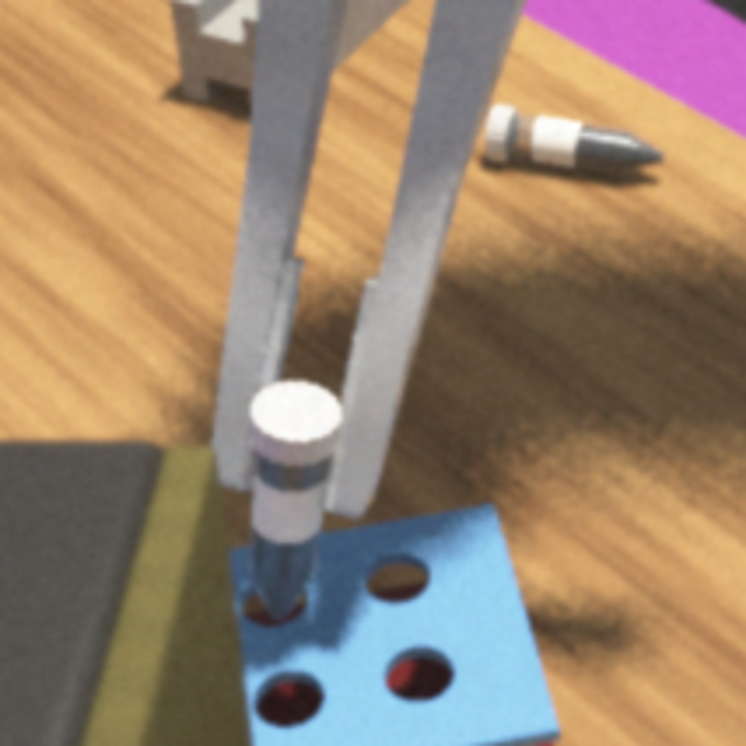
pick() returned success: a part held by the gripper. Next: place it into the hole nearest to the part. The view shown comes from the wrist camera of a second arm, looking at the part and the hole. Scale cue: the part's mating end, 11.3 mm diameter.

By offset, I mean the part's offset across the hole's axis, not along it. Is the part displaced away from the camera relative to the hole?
No

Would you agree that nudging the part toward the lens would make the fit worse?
Yes

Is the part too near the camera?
Yes

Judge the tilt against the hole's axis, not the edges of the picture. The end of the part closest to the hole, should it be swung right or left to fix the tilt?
It should be swung right.
